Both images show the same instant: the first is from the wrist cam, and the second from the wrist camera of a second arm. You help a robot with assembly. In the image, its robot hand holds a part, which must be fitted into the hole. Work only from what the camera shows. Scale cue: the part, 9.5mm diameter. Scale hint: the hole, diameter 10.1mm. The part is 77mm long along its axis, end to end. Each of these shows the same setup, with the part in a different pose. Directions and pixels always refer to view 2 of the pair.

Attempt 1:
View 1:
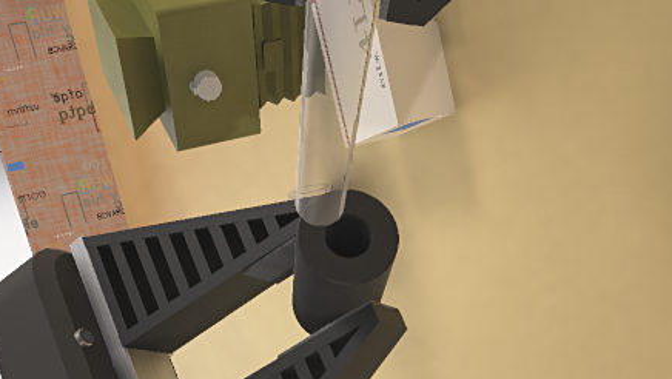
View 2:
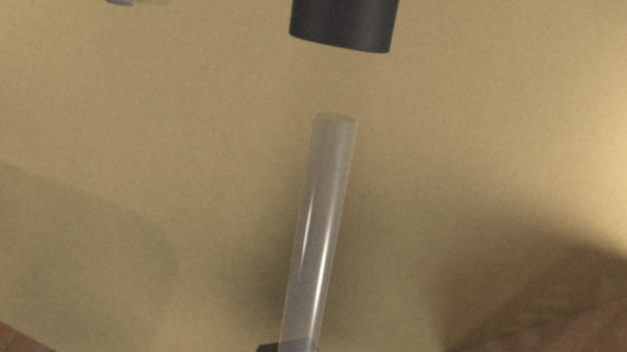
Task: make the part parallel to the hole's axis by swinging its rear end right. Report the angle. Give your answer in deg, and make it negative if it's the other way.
0

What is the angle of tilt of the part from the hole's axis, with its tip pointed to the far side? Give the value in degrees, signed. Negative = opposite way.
0

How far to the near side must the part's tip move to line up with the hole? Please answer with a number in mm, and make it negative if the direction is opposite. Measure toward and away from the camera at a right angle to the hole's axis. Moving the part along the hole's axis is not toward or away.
-6.5

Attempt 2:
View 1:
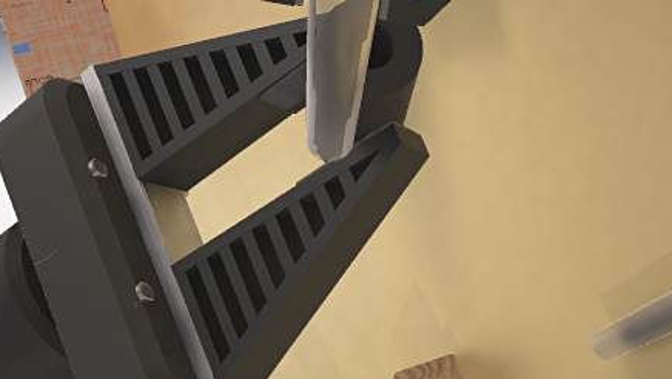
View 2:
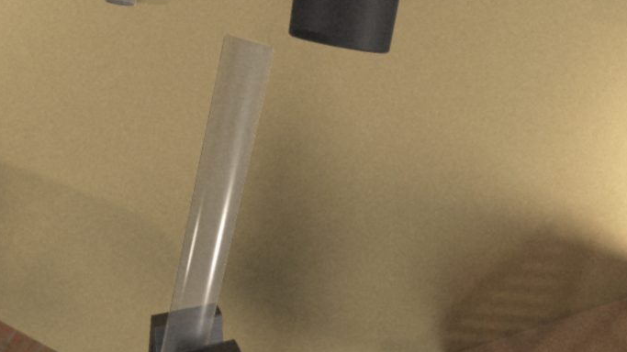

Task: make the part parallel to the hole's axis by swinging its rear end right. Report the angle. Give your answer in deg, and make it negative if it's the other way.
6

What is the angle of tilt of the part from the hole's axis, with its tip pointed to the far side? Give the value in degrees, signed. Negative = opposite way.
3

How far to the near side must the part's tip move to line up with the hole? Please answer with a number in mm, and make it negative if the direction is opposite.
-13.8
